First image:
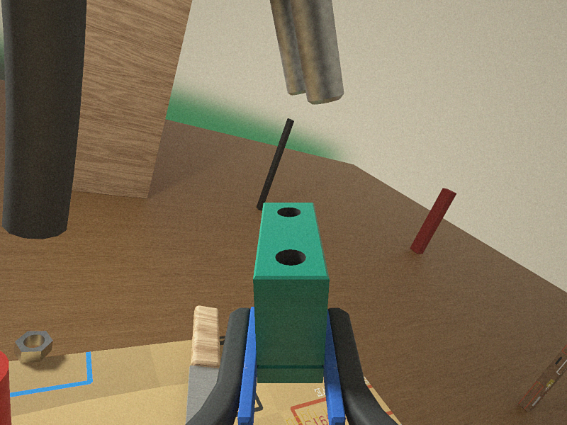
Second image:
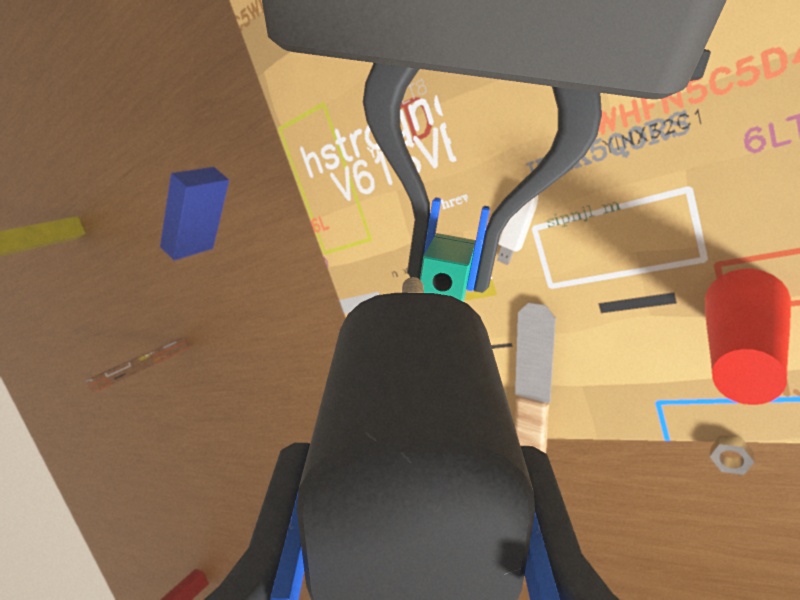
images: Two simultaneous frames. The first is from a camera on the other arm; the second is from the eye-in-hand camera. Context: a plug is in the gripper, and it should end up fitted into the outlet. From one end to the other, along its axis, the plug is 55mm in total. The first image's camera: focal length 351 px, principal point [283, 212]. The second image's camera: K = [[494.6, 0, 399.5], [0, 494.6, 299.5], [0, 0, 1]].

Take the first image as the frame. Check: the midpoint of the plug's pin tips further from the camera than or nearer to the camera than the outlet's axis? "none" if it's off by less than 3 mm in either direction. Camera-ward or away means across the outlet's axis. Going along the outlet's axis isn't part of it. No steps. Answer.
nearer

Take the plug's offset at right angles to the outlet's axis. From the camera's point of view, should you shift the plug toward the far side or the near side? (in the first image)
The far side

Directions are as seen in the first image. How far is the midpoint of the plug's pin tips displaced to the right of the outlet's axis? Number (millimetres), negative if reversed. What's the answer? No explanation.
3.1

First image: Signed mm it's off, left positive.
-3.1 mm

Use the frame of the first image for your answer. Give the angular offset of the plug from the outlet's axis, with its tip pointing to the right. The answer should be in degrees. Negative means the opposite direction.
12

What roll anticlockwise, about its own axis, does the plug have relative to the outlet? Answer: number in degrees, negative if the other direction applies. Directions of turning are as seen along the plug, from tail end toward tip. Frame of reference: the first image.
7
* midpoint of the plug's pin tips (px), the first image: [311, 96]
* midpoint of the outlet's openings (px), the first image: [289, 231]
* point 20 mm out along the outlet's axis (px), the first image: [290, 128]
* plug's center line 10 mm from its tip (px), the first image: [298, 18]
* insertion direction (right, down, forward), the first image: [0.00, 0.91, 0.41]
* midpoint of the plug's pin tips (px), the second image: [412, 326]
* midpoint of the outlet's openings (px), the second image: [436, 314]
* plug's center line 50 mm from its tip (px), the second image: [414, 521]
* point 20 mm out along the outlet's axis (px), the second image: [423, 350]
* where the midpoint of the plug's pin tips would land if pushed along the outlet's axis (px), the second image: [431, 283]
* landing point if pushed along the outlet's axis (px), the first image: [306, 254]

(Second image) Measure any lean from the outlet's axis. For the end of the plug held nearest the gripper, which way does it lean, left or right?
right

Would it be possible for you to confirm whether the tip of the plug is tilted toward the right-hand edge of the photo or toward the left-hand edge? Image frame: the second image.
It is tilted toward the left-hand edge.
